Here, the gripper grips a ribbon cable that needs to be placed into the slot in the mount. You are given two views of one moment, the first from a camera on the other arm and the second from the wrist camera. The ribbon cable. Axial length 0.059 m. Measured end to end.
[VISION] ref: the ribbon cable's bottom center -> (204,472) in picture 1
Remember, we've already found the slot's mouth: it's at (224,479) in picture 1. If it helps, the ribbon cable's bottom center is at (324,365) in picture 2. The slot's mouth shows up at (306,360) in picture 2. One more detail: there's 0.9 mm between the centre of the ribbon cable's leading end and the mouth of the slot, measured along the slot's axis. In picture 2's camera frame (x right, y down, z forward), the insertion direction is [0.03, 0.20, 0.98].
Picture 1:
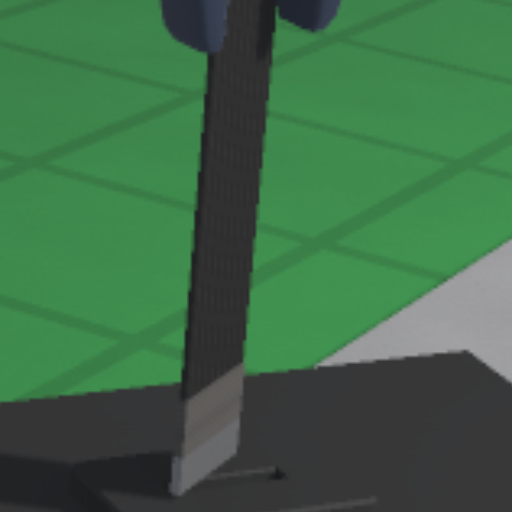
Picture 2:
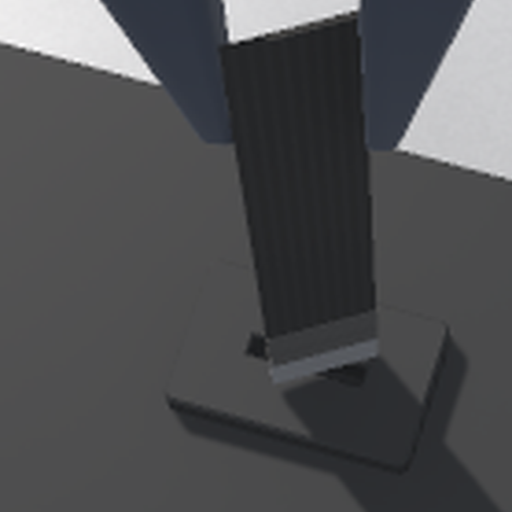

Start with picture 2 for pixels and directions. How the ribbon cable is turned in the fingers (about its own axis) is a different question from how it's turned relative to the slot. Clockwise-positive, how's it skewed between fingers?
-19°

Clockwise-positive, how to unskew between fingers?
+19°

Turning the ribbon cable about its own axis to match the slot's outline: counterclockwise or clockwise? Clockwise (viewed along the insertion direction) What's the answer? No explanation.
Clockwise

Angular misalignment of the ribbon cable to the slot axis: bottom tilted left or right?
Left

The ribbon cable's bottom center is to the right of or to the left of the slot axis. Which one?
Right

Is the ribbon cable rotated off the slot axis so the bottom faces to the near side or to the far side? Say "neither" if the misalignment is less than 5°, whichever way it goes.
neither

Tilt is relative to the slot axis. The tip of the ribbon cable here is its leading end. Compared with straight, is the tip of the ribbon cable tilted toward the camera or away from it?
The tip is tilted 2° toward the camera.

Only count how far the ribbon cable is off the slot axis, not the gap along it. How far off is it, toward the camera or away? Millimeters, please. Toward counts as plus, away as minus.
+1.4 mm

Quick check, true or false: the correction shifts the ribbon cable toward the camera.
False

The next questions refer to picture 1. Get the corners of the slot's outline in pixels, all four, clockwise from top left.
(163,482), (275,468), (284,476), (173,492)

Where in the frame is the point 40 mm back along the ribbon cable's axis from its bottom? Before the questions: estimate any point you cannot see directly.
(238,82)

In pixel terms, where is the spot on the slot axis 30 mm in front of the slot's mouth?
(251,187)

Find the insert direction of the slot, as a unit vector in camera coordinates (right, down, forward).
[-0.11, 0.90, 0.41]

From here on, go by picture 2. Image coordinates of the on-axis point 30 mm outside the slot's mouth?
(273,230)

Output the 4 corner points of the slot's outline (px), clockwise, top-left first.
(253,335), (366,366), (359,385), (247,353)

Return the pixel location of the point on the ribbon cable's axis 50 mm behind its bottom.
(297,97)

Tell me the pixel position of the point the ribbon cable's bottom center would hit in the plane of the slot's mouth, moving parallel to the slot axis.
(325,368)

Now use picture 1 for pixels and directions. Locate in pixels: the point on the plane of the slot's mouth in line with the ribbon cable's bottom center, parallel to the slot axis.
(203,481)
